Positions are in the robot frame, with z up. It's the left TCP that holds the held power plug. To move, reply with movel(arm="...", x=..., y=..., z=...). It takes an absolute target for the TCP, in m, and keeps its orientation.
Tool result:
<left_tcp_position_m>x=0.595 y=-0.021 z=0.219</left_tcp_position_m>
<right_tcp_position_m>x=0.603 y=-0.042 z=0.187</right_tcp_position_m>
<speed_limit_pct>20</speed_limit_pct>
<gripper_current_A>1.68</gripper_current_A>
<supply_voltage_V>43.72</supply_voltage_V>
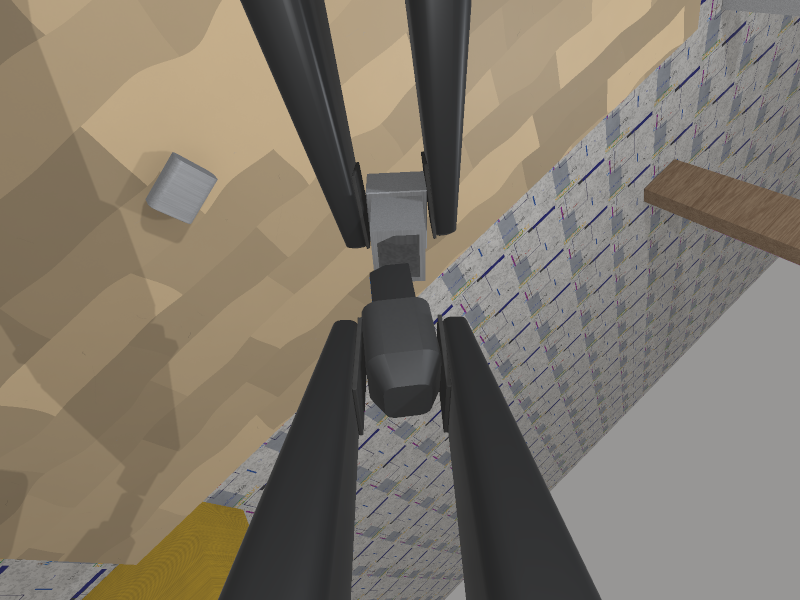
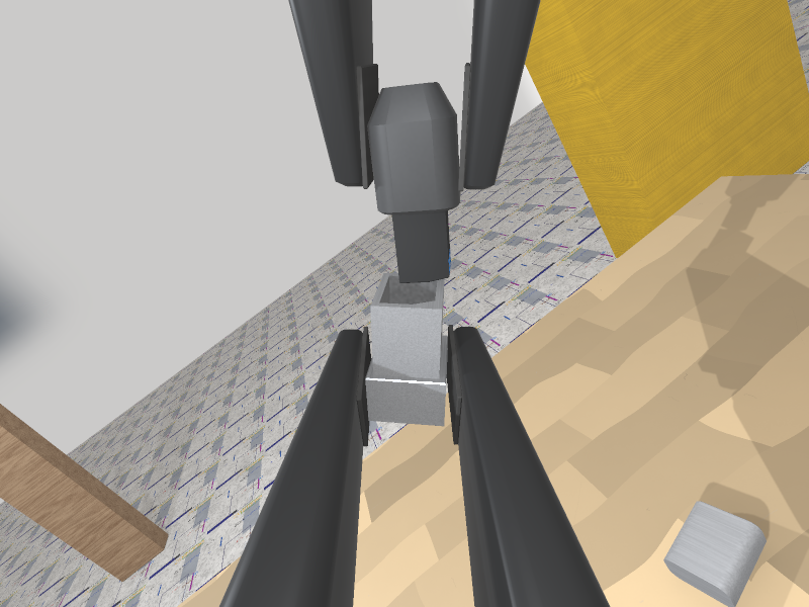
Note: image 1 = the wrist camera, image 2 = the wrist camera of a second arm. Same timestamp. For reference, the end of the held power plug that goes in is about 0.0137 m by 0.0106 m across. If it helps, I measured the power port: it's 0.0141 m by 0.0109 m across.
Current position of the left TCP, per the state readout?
x=0.595 y=-0.021 z=0.219
